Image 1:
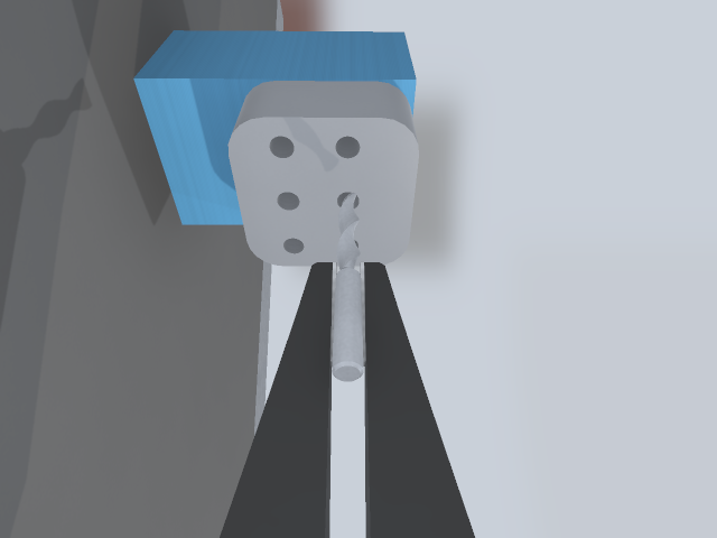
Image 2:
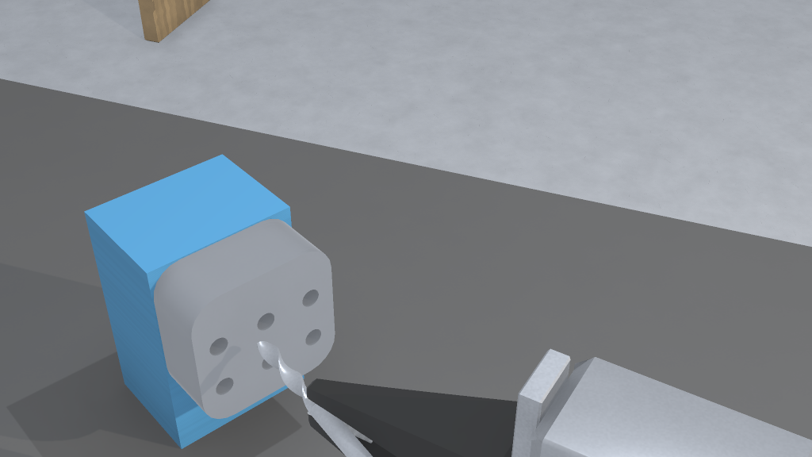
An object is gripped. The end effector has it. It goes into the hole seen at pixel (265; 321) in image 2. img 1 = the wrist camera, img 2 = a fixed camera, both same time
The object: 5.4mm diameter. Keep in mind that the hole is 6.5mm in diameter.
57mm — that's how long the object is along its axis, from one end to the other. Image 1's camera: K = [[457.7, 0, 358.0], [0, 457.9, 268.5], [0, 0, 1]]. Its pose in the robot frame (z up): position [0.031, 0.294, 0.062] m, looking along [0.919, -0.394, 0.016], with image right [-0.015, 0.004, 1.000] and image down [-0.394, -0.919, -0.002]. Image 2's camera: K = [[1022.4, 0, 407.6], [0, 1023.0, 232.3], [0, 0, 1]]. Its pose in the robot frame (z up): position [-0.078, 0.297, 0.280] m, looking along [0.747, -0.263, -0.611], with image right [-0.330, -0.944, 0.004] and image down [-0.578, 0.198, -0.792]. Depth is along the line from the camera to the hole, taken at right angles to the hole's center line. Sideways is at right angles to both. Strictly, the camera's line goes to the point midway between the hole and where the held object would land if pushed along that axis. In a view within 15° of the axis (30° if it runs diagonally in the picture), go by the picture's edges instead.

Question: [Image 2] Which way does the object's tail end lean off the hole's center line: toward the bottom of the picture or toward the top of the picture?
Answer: down

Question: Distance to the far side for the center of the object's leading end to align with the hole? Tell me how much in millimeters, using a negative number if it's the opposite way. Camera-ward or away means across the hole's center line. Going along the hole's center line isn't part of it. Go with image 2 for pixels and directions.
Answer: 3.4

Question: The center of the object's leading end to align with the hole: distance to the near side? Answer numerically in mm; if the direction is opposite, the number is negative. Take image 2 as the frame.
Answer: -3.4

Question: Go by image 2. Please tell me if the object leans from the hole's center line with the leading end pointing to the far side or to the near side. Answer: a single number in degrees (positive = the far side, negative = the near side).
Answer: 2

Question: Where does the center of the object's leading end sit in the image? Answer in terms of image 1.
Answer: [349, 199]

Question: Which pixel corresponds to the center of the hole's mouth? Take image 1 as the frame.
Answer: [348, 201]

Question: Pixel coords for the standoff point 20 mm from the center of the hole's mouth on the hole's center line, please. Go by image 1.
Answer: [347, 247]

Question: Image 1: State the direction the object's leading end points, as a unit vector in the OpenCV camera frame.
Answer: [-0.01, -0.63, 0.77]

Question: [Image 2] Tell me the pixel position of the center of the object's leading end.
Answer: [263, 344]

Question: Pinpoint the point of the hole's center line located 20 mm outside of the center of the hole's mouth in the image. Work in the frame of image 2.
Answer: [303, 356]

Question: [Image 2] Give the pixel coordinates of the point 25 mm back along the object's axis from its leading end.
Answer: [305, 393]

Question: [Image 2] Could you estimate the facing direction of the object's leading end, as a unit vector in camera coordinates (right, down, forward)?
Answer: [-0.58, -0.50, 0.64]

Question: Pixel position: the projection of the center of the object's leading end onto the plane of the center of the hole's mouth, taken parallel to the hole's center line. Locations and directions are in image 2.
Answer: [248, 330]

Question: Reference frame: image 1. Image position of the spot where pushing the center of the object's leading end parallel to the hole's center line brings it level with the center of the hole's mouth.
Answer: [349, 182]

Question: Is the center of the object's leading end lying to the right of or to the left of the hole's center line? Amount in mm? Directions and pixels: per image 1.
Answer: right, 0.2 mm

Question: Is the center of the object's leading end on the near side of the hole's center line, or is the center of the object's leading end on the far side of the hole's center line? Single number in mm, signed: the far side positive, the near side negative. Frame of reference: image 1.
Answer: -6.6

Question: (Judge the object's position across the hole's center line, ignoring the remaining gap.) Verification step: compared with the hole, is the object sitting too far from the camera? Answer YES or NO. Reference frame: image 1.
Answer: NO
